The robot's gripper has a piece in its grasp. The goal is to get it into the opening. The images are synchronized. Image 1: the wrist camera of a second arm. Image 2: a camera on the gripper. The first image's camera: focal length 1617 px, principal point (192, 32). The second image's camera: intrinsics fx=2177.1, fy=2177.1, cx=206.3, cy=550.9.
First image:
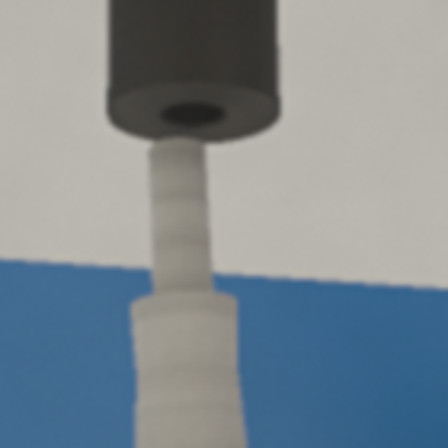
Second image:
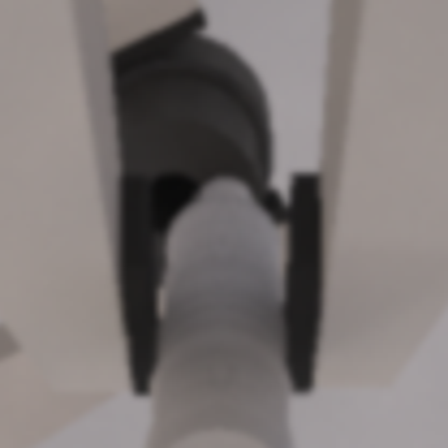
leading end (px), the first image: (176, 147)
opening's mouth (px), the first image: (193, 115)
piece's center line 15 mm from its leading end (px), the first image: (184, 309)
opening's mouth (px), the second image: (174, 205)
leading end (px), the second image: (224, 207)
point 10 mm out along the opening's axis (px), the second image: (172, 238)
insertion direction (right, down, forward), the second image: [0.00, -0.43, 0.90]
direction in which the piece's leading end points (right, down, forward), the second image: [0.01, -0.39, 0.92]
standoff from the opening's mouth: 1.5 mm
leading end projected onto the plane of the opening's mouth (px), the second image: (224, 202)
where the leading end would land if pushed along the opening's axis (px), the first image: (176, 131)

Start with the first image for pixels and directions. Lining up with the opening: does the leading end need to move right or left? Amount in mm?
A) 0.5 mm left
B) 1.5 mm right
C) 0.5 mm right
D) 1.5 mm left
B

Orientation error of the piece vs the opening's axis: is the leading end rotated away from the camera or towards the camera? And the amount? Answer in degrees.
0°

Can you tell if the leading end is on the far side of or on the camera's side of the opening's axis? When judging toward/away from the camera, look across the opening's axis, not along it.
far side

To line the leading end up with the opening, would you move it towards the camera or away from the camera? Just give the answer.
towards

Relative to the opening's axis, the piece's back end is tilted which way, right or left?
right

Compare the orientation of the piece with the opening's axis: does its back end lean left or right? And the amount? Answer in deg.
2° right
